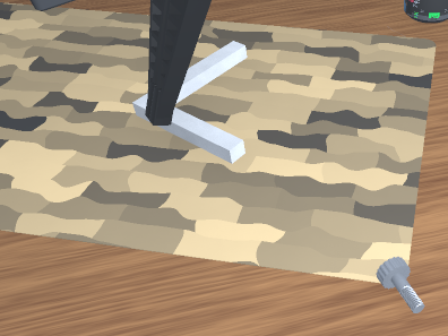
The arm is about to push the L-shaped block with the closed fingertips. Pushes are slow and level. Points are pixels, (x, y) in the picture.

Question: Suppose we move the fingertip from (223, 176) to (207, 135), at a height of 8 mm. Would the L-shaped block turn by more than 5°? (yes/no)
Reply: yes
